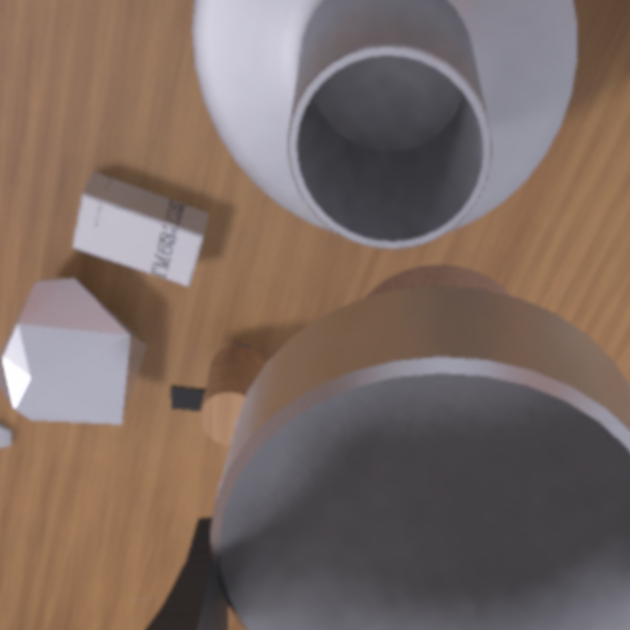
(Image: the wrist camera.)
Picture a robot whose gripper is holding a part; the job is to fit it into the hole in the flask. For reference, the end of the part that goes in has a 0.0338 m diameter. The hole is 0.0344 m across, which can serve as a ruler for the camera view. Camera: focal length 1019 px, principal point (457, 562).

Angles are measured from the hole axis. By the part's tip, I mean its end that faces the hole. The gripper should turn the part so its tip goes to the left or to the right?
So the tip goes to the left.
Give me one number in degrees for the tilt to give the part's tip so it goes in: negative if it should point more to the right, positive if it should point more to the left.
+2.1°
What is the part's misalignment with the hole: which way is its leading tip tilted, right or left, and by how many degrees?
Right, 2.1 degrees
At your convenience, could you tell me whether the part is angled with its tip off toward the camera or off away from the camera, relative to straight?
Away
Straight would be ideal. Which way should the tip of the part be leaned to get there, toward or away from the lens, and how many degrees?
Toward the lens, 3.8°
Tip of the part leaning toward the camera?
No
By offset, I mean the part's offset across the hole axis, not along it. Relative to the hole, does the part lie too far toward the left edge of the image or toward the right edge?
It lies too far toward the right edge.
